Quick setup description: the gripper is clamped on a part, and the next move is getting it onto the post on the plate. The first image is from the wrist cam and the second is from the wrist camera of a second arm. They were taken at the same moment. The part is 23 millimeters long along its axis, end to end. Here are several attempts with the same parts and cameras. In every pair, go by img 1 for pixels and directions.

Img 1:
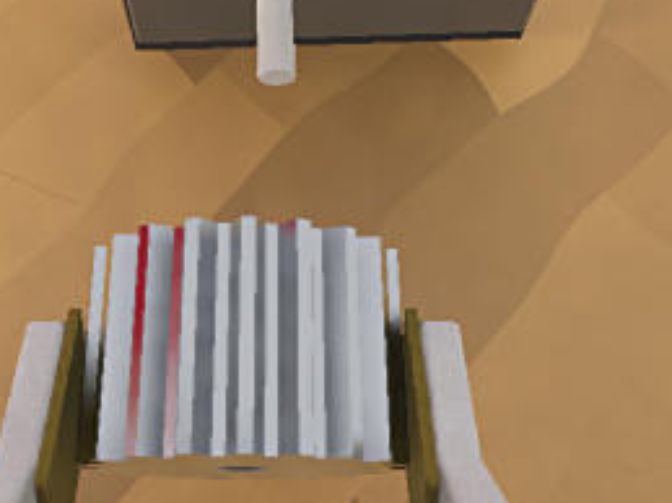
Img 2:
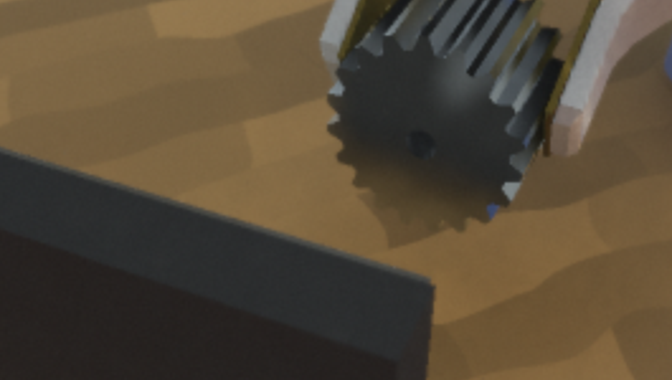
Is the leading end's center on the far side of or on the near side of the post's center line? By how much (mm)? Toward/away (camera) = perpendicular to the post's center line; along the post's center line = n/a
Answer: 6 mm to the near side
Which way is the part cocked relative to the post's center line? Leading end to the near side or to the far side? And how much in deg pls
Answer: 2° to the near side
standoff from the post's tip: 26 mm

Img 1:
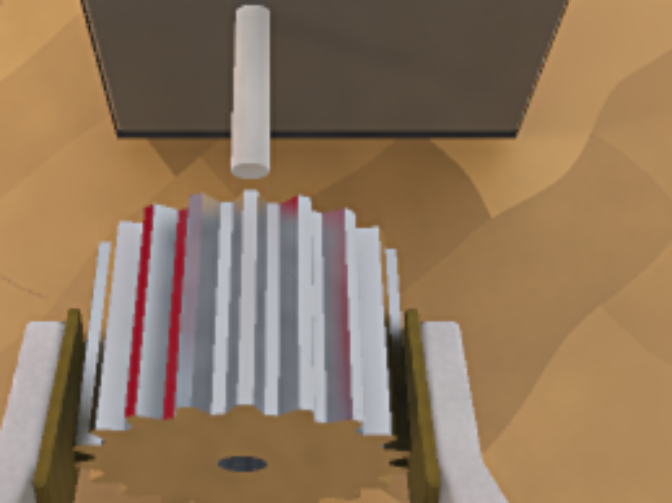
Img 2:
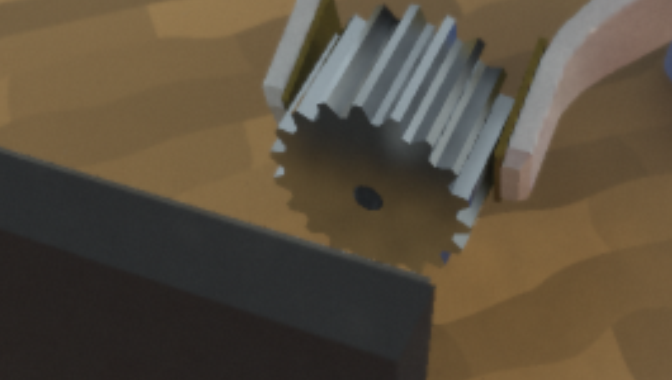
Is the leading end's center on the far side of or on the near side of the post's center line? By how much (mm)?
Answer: 3 mm to the near side
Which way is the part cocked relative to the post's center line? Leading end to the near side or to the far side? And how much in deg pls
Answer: 5° to the far side
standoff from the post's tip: 14 mm

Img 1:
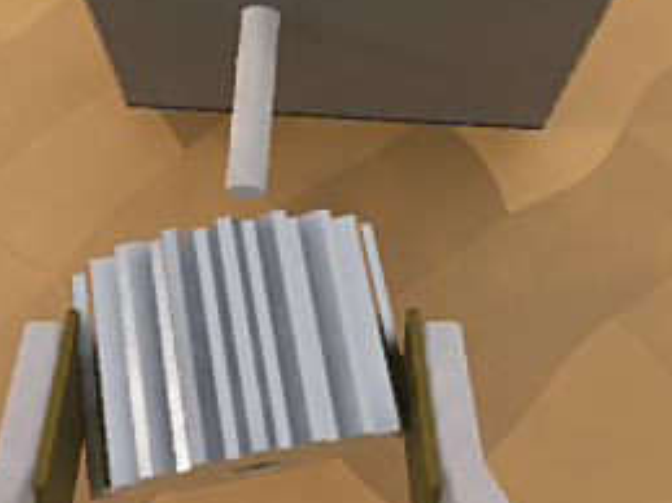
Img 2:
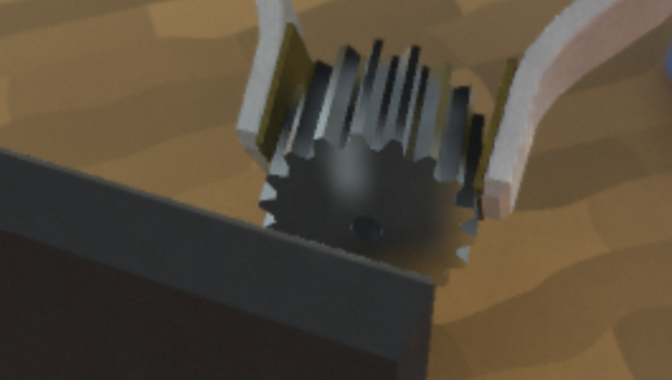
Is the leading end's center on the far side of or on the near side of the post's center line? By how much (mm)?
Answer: 1 mm to the near side
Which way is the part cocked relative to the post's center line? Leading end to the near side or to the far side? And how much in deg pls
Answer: 1° to the far side
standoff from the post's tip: 9 mm

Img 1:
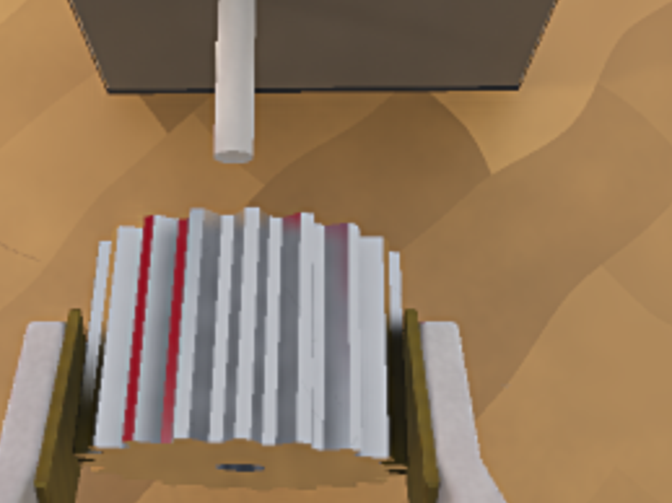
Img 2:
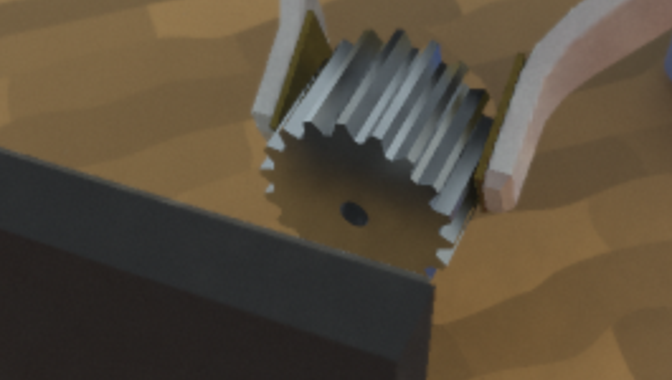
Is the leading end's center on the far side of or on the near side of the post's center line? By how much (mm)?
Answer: 0 mm
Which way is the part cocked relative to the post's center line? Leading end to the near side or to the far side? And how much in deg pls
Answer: 4° to the far side
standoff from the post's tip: 13 mm

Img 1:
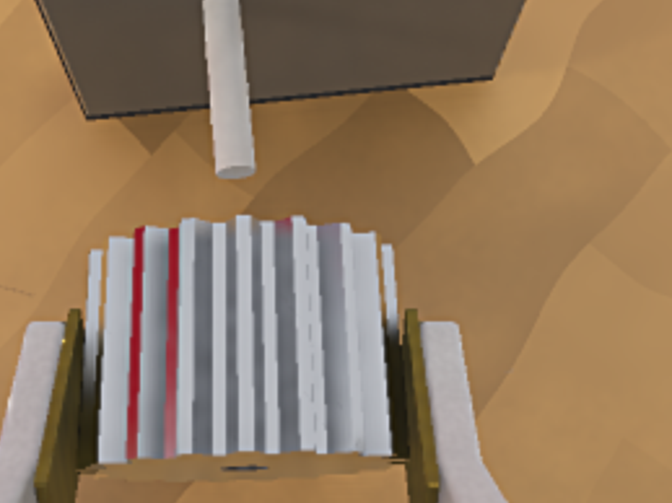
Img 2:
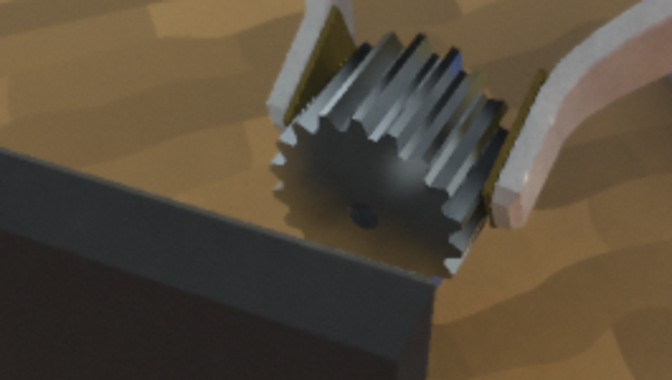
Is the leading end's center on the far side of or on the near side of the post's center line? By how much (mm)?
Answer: 1 mm to the near side
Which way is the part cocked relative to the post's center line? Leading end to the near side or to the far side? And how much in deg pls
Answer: 0°
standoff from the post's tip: 11 mm

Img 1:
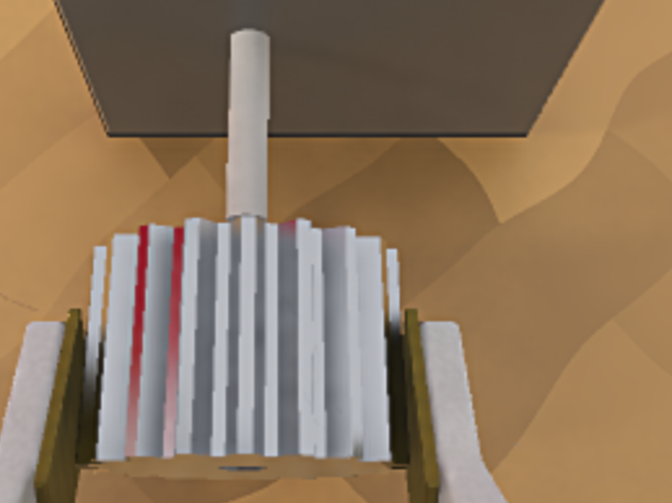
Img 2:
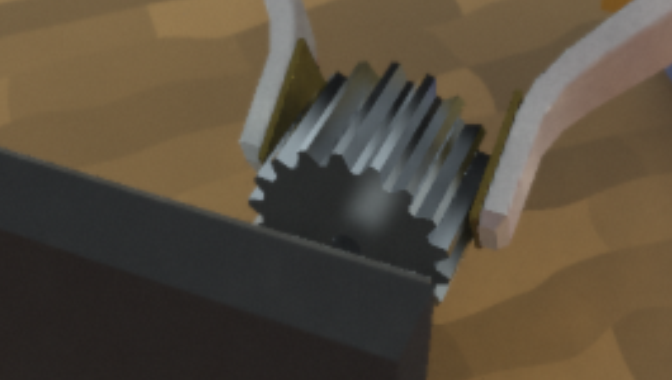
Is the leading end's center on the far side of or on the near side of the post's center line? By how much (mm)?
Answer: 0 mm
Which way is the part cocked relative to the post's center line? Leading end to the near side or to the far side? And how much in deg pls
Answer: 0°
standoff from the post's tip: 5 mm
